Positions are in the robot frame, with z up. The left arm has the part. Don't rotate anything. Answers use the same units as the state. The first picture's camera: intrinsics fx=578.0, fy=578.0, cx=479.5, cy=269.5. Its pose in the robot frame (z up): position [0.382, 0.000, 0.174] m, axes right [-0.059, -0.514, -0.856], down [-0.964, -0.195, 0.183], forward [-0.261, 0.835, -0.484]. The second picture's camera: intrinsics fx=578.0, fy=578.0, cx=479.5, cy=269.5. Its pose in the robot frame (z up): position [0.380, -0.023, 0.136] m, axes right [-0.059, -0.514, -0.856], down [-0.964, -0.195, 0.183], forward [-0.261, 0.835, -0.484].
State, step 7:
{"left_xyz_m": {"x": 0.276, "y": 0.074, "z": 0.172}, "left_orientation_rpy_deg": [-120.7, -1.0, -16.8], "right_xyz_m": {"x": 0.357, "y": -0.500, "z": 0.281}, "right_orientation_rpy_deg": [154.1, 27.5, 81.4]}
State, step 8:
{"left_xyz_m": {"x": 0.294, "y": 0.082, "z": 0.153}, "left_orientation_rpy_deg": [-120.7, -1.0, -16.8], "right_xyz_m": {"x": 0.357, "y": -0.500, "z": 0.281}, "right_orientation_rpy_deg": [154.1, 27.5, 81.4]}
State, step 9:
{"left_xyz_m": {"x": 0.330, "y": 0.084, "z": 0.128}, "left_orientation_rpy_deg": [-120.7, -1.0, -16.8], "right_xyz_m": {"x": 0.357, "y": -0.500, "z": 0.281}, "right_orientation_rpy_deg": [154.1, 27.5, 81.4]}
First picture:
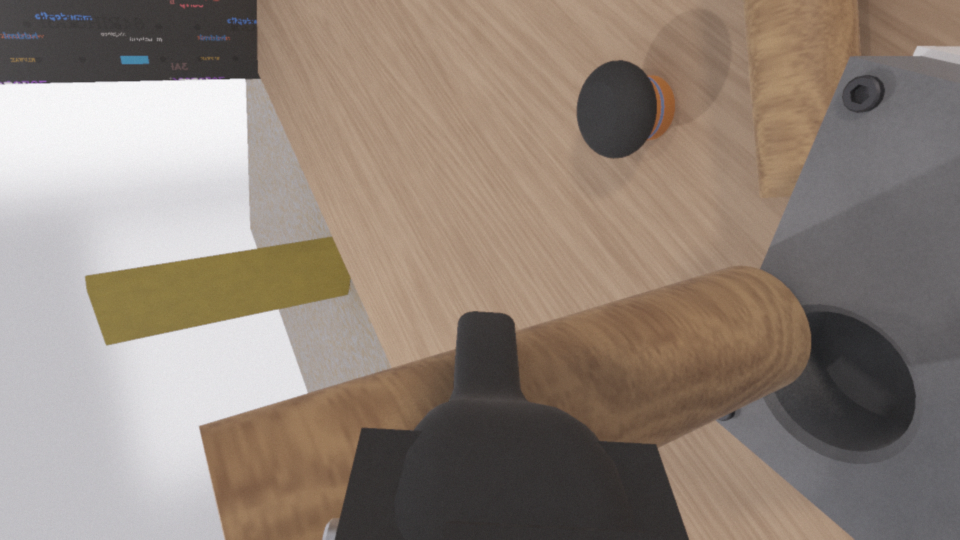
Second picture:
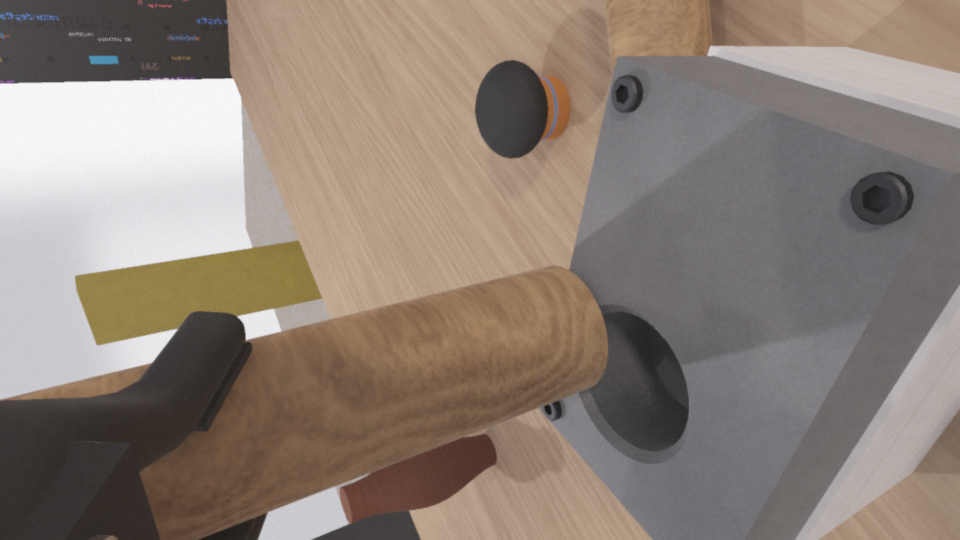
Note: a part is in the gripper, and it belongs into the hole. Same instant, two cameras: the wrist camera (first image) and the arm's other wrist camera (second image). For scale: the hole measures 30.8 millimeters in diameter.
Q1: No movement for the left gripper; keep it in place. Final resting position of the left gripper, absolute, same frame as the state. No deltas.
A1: {"x": 0.330, "y": 0.084, "z": 0.128}
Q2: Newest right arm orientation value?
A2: [154.1, 27.5, 81.4]
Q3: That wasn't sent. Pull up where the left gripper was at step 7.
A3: {"x": 0.276, "y": 0.074, "z": 0.172}
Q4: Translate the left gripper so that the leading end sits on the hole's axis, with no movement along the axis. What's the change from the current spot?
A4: {"x": -0.007, "y": -0.019, "z": 0.000}
